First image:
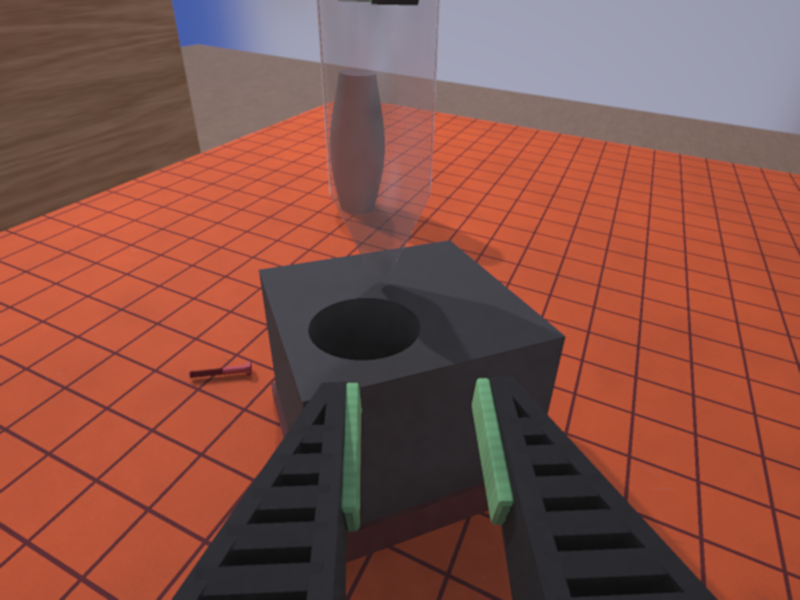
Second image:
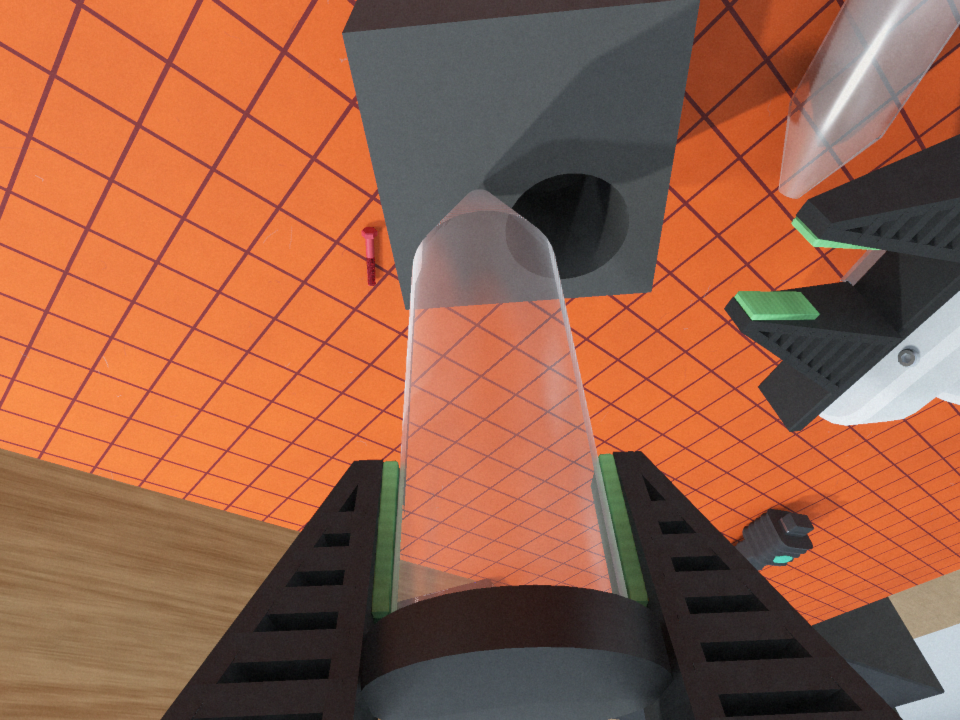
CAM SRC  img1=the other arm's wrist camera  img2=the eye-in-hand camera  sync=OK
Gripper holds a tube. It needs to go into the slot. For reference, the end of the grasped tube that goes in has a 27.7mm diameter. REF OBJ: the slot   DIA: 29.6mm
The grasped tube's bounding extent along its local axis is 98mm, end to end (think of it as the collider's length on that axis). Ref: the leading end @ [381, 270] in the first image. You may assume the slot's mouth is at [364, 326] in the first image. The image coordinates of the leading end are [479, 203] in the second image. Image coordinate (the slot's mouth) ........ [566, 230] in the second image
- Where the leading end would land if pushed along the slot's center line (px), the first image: [381, 284]
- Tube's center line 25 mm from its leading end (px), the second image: [484, 273]
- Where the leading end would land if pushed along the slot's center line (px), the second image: [478, 192]
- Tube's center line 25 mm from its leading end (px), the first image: [380, 190]

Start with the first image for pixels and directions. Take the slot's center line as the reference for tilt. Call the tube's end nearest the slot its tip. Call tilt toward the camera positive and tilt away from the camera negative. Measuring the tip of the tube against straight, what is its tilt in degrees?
-1.6°
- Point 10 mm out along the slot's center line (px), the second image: [571, 254]
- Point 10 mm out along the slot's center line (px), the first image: [363, 293]

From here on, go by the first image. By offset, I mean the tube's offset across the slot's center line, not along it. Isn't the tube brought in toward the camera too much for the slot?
No

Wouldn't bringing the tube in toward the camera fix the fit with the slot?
Yes

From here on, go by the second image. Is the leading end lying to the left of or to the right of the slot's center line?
Left

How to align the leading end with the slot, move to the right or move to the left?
Right
